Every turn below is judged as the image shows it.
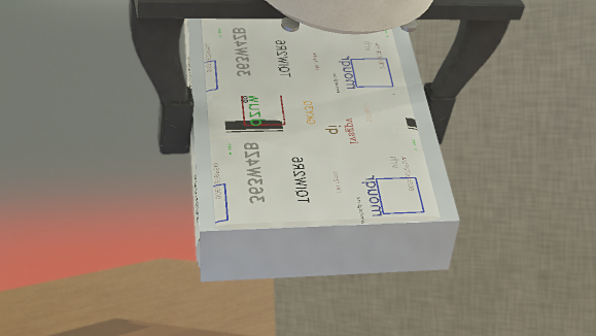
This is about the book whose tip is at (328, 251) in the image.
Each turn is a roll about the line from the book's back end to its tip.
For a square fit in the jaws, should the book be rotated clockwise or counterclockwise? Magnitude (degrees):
5° clockwise
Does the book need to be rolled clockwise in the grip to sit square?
yes
